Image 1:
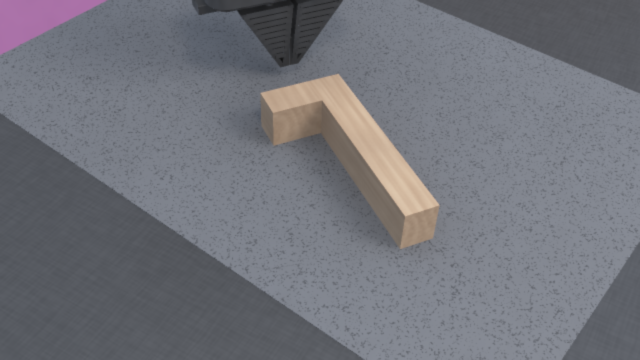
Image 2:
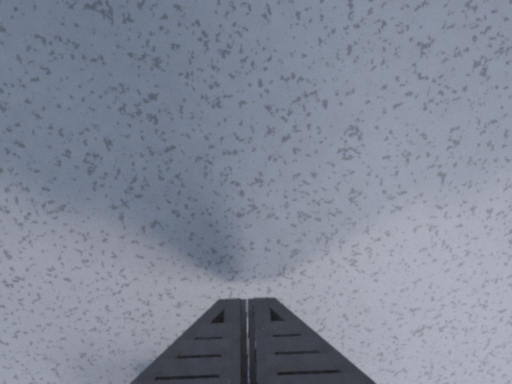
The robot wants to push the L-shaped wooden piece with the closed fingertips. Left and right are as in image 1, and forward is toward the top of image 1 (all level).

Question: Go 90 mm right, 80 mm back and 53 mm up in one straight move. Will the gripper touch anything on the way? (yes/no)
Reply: no
